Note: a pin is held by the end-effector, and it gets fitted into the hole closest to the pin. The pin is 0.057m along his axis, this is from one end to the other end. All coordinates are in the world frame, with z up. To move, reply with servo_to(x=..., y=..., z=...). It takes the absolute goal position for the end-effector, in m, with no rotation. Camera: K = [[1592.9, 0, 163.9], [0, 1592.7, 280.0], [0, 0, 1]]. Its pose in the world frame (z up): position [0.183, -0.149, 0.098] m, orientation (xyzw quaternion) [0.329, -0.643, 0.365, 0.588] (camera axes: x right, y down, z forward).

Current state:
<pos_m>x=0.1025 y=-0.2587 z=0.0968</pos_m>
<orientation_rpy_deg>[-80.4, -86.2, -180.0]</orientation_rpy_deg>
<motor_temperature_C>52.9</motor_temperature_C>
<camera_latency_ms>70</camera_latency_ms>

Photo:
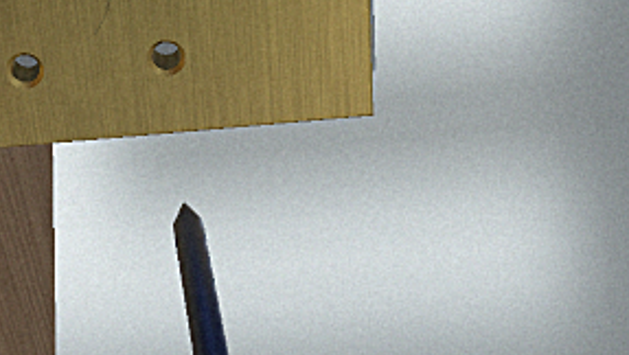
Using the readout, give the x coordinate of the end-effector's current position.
0.1025
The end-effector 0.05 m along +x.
servo_to(x=0.1525, y=-0.2587, z=0.0968)
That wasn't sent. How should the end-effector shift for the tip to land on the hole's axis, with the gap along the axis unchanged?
servo_to(x=0.1018, y=-0.2587, z=0.0951)
